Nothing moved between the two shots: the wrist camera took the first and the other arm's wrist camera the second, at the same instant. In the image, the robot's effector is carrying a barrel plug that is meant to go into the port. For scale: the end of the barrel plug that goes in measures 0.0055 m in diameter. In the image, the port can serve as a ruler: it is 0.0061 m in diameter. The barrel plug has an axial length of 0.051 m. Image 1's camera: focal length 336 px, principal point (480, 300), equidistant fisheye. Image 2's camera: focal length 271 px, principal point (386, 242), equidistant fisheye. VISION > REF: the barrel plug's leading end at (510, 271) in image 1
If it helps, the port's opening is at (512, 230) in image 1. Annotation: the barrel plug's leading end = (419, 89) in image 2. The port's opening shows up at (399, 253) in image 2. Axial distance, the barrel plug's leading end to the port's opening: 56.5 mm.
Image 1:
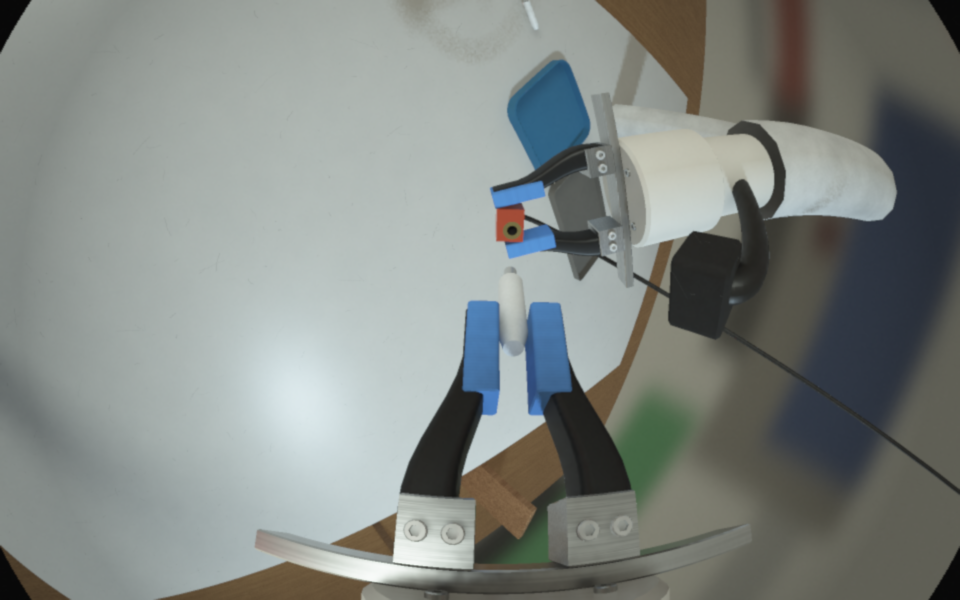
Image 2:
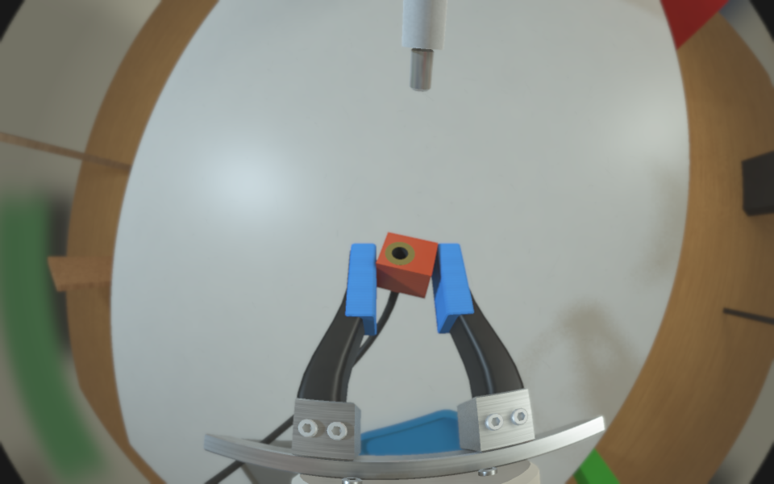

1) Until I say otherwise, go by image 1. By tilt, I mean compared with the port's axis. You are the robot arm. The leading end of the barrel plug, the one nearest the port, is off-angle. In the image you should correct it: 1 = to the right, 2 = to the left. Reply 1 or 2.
2
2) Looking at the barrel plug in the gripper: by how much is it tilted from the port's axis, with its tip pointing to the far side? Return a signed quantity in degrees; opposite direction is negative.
0
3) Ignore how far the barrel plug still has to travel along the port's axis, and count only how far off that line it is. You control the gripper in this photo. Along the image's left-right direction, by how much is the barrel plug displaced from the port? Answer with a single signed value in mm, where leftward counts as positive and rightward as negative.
+5.1 mm
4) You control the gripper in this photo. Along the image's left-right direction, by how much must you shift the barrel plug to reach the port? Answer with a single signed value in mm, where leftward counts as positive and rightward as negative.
-5.1 mm
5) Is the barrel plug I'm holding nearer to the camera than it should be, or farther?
It's nearer than it should be.
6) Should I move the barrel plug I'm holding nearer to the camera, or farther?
I should move it farther.
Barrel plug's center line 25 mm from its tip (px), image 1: (511, 302)
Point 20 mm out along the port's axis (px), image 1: (515, 242)
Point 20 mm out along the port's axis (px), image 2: (403, 211)
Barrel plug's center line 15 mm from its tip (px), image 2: (423, 31)
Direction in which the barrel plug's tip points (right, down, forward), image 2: [-0.02, 0.70, 0.71]
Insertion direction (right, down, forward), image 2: [-0.02, 0.66, 0.75]
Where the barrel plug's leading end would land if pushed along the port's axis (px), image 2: (405, 242)
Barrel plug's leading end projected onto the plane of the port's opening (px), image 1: (502, 229)
